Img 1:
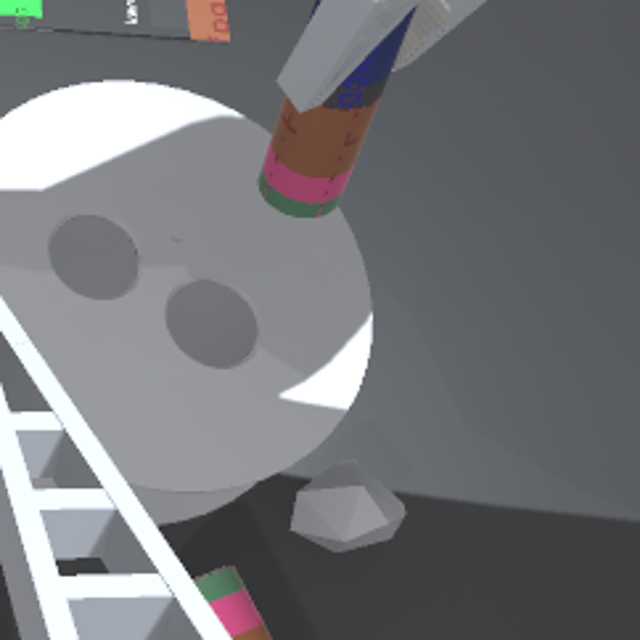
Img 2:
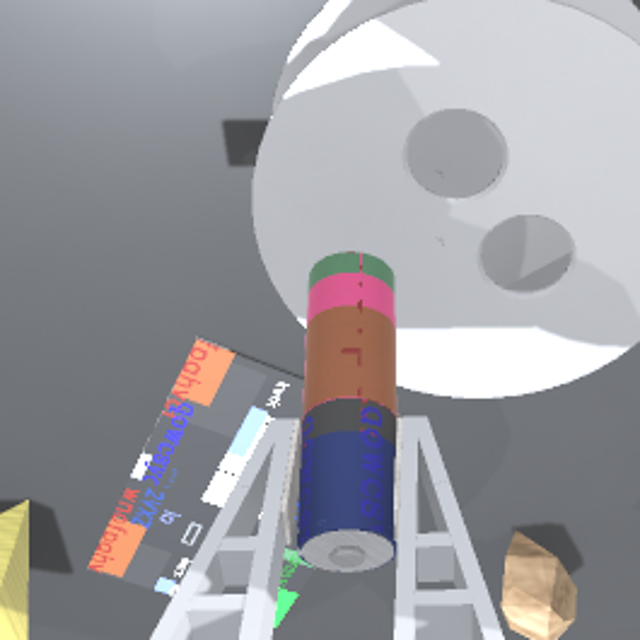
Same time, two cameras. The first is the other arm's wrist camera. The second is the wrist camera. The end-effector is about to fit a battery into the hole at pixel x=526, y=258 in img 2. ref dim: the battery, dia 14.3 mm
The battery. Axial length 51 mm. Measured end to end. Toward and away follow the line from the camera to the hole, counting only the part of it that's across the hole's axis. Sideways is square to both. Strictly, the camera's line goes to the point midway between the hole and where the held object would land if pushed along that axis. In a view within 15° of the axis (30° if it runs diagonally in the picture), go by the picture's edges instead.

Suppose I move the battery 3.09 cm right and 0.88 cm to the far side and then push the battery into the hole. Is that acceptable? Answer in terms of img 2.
Not yet. Tilt the battery's back end 17° to the near side, pivoting on its leading end. Then make that move, and push it straight in.
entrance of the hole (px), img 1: [96, 254]
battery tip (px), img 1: [299, 188]
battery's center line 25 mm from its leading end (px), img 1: [332, 94]
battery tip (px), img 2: [352, 278]
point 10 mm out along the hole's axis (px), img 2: [530, 287]
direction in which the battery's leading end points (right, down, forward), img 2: [-0.06, -0.81, 0.58]
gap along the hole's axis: 2.01 cm
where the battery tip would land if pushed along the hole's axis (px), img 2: [358, 217]
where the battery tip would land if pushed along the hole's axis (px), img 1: [253, 233]
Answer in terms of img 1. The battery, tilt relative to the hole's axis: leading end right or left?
right
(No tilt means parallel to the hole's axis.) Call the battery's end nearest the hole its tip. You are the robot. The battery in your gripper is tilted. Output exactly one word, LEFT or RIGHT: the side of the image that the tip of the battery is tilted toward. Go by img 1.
RIGHT
